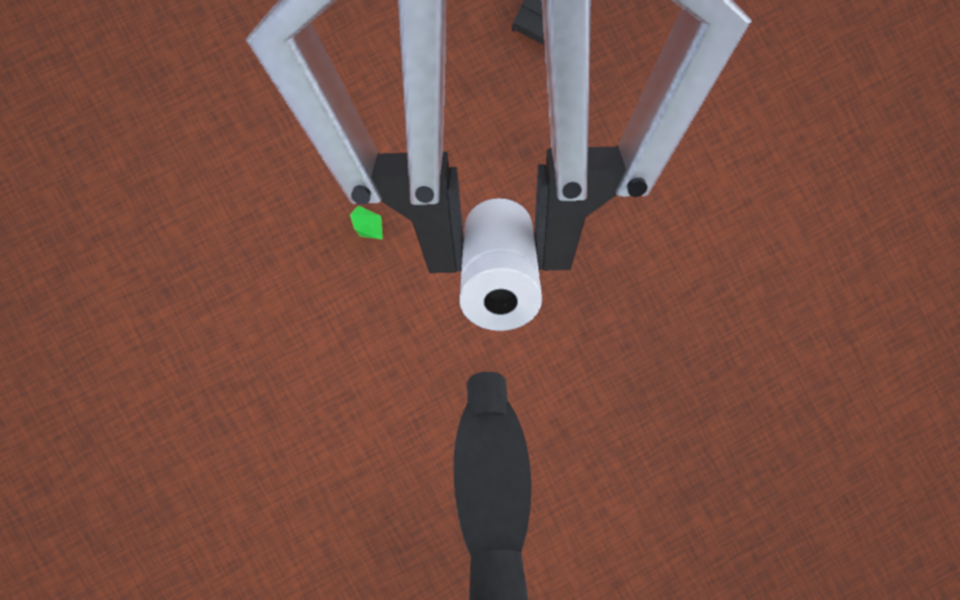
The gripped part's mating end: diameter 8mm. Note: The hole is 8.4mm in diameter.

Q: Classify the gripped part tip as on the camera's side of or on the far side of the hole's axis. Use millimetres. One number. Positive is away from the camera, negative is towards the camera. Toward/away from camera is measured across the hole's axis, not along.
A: -3

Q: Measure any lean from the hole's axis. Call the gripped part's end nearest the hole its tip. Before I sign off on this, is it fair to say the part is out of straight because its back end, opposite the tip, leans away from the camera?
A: Yes

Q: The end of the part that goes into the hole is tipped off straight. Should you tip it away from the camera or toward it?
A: away

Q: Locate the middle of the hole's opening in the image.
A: (500, 302)

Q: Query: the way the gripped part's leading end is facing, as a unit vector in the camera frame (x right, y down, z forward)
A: [-0.05, -0.77, 0.63]

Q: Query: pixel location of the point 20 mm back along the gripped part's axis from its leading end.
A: (492, 481)

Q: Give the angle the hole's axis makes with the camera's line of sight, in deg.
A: 40.8

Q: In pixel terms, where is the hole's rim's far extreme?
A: (500, 314)

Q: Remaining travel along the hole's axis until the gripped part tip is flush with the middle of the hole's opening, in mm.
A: 27 mm

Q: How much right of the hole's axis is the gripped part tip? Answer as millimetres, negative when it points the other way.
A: -3

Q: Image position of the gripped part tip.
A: (486, 381)

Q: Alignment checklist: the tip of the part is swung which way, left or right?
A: left

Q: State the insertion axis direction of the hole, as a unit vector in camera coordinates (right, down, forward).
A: [0.00, -0.65, 0.76]

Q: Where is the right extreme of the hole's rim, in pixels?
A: (517, 301)

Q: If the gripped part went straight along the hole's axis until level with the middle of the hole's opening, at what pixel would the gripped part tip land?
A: (486, 294)
